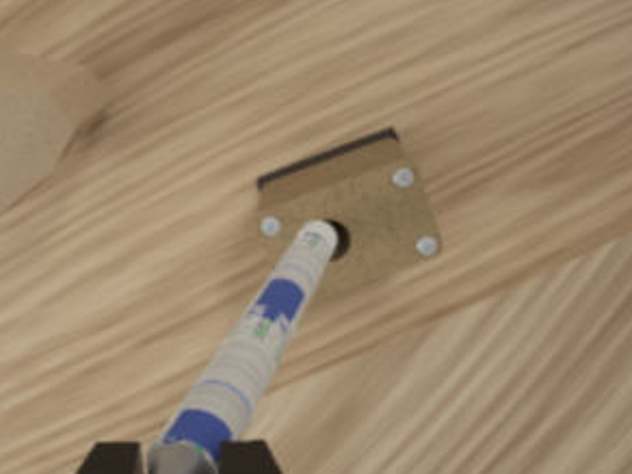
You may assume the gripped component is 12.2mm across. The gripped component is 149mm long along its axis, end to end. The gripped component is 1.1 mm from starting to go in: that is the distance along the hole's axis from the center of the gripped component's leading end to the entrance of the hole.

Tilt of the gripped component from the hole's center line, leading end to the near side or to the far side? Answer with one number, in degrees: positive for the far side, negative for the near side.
2
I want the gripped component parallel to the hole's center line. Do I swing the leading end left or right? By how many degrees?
Left, 10 degrees
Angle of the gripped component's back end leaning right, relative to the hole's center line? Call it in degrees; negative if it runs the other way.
-10
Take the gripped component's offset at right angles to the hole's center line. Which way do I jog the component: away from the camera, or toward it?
away
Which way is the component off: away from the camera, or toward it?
toward
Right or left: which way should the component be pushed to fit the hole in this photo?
It should be pushed to the right.
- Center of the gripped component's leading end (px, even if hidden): [318, 238]
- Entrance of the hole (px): [328, 241]
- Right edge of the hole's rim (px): [350, 239]
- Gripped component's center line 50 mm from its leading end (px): [287, 292]
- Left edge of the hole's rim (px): [306, 242]
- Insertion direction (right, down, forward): [0.12, -0.38, 0.92]
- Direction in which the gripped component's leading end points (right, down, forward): [0.29, -0.36, 0.89]
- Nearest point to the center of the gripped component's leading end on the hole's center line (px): [328, 242]
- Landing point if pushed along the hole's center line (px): [318, 237]
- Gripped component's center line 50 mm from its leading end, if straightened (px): [321, 297]
